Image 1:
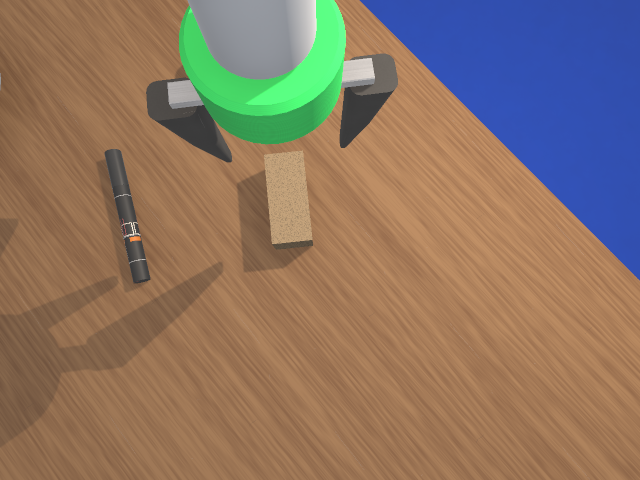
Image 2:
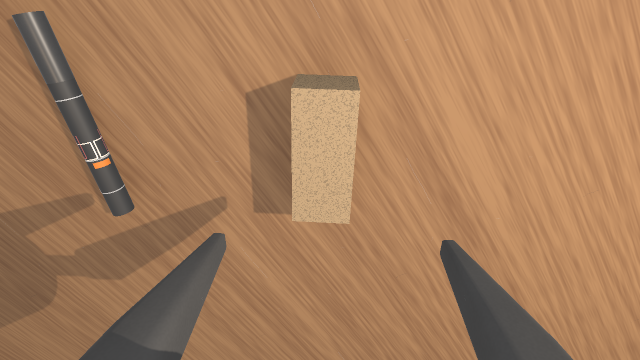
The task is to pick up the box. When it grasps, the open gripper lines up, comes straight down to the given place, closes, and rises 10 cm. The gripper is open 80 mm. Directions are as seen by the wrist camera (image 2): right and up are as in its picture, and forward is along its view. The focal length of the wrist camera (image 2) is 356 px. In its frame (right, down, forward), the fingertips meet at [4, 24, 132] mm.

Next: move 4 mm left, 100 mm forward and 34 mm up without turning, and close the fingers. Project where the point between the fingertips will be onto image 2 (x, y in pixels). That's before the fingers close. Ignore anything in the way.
[320, 164]

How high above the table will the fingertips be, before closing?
23 mm

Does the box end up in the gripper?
Yes
